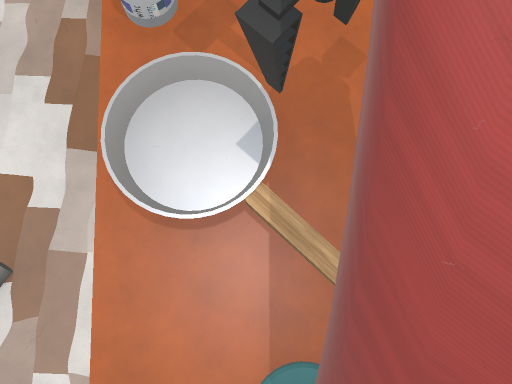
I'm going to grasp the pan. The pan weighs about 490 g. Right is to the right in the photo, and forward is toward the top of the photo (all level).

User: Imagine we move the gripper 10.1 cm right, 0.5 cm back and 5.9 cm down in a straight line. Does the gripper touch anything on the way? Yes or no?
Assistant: No
